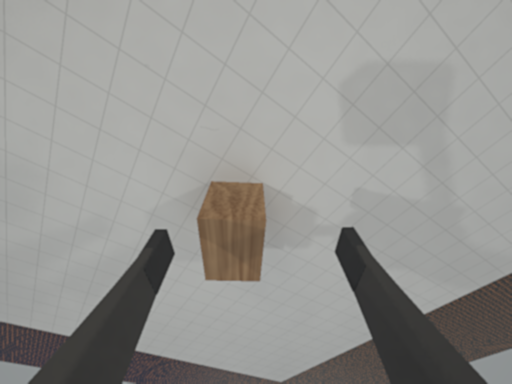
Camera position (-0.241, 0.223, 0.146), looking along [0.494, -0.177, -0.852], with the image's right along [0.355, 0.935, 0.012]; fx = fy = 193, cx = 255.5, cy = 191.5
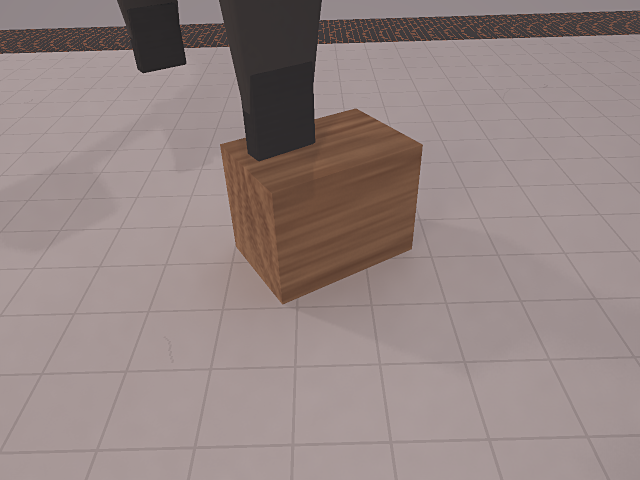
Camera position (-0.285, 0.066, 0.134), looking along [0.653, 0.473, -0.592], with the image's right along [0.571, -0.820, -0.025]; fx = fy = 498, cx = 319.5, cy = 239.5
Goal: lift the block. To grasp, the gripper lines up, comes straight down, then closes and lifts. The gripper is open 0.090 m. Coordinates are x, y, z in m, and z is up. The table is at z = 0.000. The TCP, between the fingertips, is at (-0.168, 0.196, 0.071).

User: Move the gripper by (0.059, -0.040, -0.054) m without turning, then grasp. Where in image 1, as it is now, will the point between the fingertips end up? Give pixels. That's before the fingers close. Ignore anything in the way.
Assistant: (238, 251)

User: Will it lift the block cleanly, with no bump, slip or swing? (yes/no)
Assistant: yes

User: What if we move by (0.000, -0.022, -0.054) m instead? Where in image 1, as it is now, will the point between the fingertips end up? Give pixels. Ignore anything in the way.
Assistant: (228, 198)

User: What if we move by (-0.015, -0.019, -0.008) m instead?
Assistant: (212, 220)
